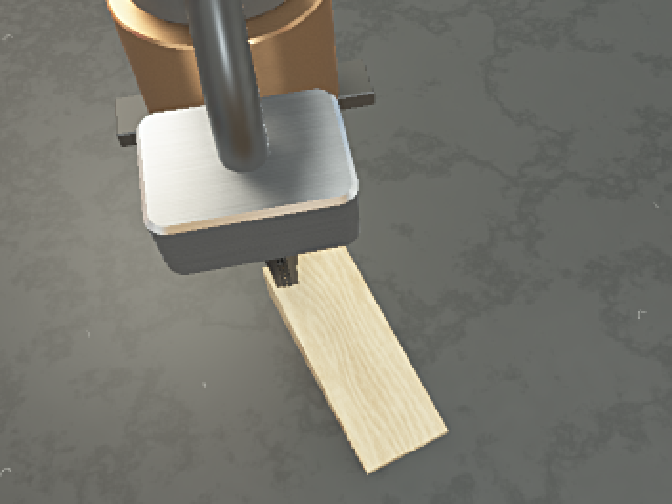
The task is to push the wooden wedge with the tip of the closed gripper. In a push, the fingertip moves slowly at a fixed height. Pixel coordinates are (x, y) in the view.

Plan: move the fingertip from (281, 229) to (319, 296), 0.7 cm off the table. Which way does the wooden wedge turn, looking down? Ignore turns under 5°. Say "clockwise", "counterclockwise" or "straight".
straight
